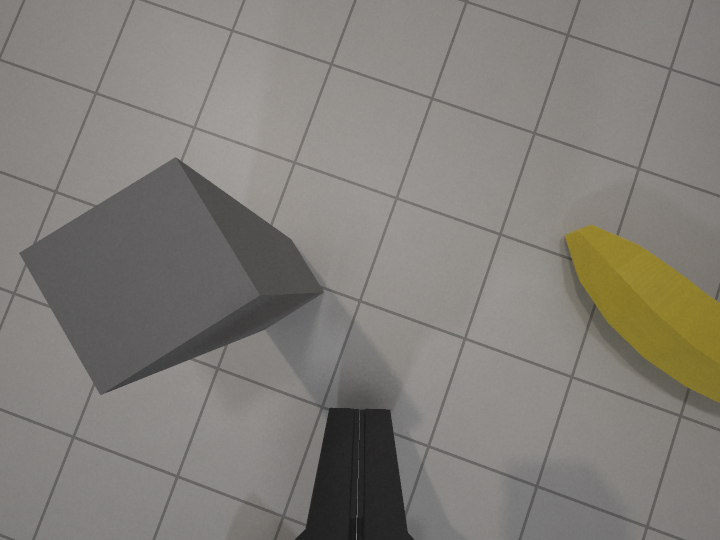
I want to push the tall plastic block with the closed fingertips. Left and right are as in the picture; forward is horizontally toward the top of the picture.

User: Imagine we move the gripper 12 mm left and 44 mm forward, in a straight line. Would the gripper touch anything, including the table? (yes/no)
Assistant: yes

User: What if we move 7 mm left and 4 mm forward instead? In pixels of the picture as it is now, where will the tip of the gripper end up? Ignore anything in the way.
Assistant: (339, 413)
